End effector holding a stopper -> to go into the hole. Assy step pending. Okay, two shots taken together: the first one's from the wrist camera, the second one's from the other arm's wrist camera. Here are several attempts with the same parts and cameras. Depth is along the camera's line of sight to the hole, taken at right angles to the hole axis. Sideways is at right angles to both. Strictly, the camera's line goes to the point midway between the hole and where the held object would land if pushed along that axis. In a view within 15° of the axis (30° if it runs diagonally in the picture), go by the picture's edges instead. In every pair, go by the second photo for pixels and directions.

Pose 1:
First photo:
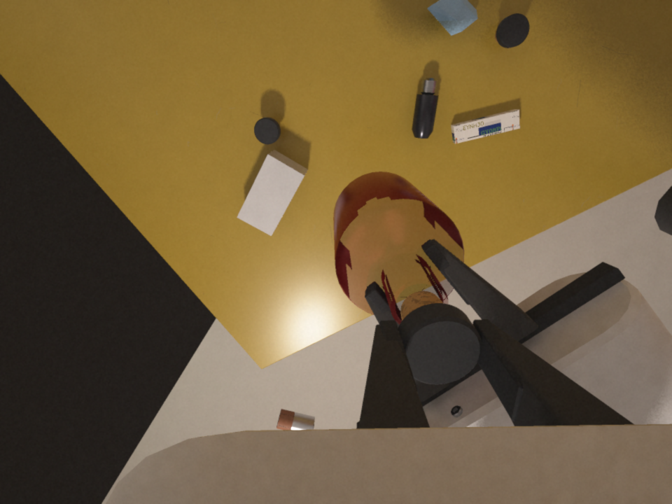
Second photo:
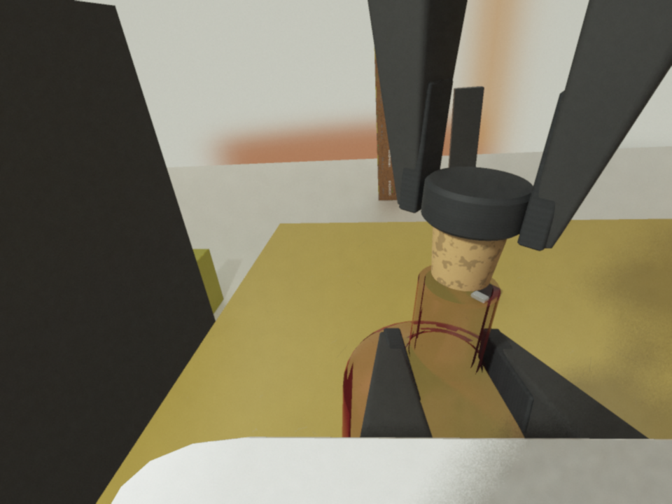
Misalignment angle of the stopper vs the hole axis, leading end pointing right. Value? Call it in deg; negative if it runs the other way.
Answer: 0
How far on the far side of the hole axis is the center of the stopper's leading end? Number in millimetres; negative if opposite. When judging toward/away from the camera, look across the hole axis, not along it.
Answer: 0.0
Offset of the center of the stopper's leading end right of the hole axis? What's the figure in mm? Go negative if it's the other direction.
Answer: 0.0
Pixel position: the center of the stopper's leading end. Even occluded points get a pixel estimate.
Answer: [460, 274]

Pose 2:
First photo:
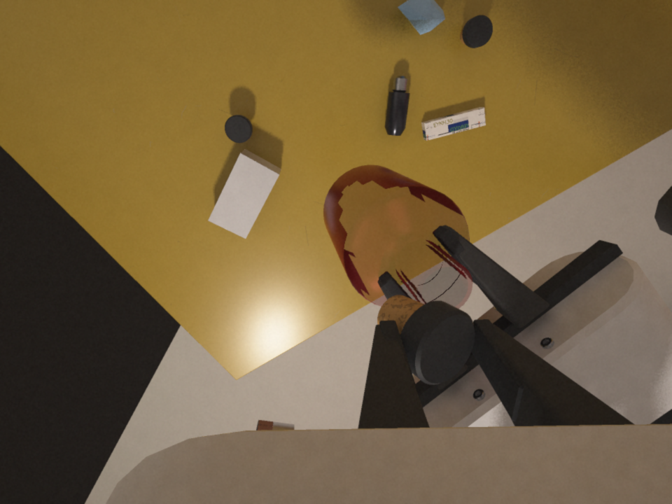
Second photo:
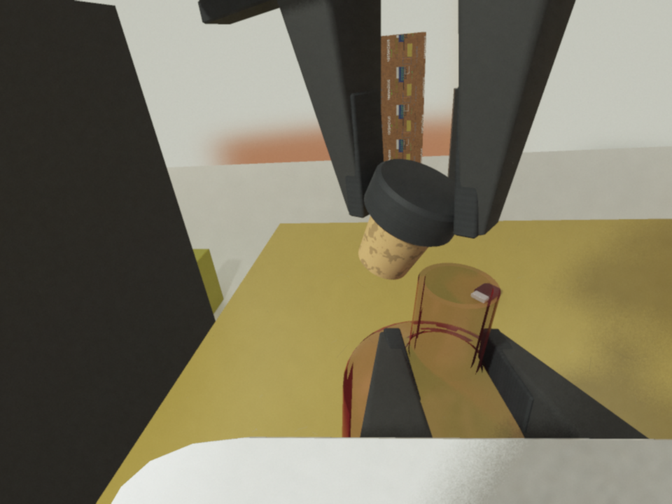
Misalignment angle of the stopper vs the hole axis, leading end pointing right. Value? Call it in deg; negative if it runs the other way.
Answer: -20
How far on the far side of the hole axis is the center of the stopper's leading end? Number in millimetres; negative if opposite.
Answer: +2.1
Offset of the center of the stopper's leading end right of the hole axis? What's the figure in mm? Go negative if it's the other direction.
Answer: -20.7
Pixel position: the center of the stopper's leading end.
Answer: [383, 259]

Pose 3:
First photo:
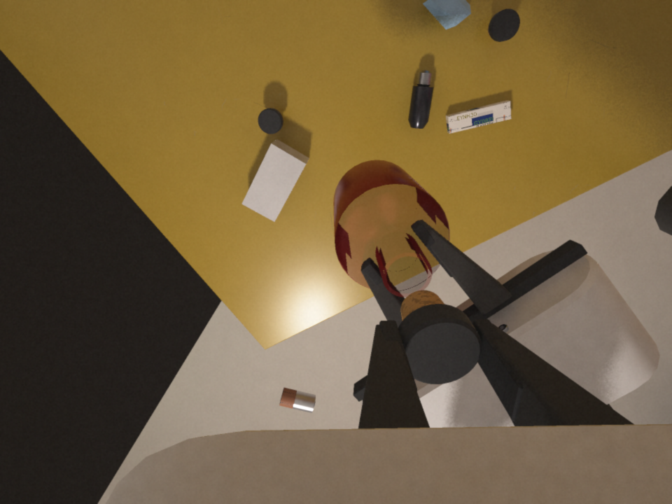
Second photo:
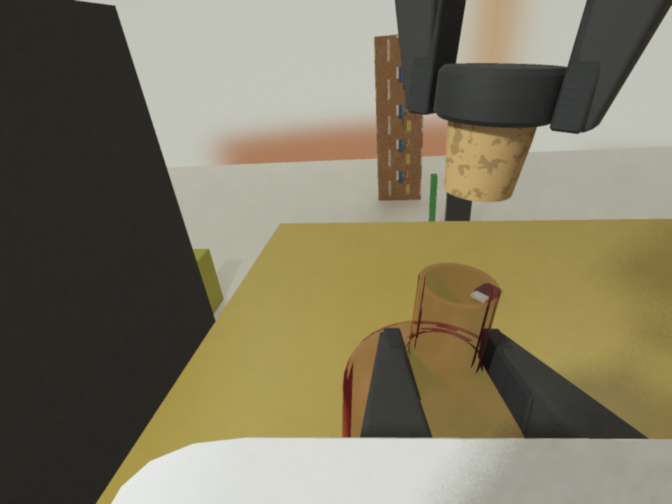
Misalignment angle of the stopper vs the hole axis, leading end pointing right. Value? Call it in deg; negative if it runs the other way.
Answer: 0
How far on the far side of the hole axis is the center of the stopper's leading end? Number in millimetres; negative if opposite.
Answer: 0.0
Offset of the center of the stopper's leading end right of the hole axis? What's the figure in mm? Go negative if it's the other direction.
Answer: -0.1
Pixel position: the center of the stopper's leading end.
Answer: [477, 189]
